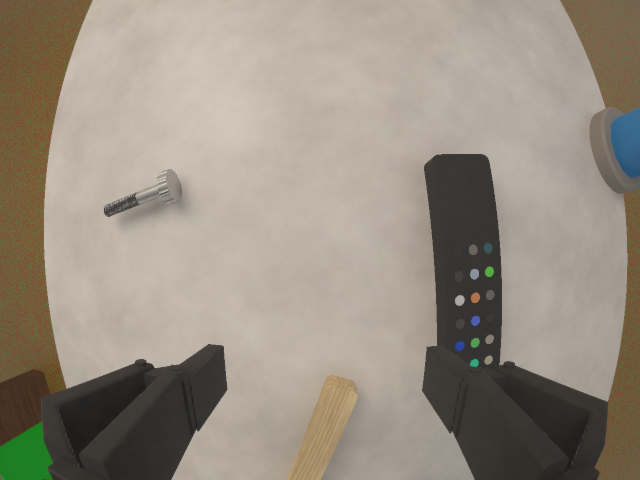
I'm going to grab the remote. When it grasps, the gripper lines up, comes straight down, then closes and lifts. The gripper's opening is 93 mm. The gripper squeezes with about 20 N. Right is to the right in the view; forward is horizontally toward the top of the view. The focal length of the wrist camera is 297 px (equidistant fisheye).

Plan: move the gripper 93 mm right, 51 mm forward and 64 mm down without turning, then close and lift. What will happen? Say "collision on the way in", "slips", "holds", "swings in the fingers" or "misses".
holds
